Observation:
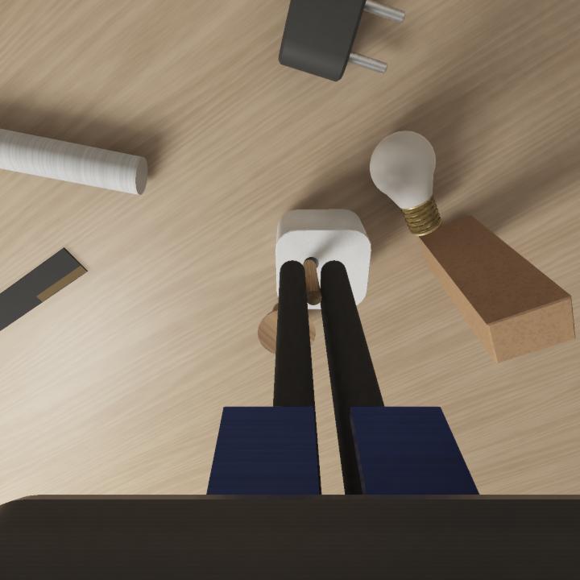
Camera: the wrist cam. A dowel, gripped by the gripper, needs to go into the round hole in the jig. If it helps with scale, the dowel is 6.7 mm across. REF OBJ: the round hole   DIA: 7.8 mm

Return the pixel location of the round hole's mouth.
(311, 263)
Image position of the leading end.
(309, 265)
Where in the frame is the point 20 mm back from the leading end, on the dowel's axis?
(311, 281)
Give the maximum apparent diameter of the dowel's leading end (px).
13
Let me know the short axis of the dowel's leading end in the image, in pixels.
12
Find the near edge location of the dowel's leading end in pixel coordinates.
(308, 259)
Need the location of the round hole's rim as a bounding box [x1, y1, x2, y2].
[303, 256, 318, 270]
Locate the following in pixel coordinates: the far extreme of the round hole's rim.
(311, 270)
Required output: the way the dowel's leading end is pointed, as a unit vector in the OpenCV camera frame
[-0.01, -0.41, 0.91]
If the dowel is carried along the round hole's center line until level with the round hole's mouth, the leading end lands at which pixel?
(308, 263)
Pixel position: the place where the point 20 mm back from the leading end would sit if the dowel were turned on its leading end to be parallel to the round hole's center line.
(310, 285)
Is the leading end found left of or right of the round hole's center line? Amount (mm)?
1 mm left
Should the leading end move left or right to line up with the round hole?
Right
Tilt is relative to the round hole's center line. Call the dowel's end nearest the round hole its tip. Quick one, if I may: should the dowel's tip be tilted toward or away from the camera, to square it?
Toward
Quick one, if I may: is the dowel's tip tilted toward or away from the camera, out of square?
Away
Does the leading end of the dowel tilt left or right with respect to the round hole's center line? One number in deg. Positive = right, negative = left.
-1
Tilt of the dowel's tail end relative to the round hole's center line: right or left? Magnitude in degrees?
1 degree right
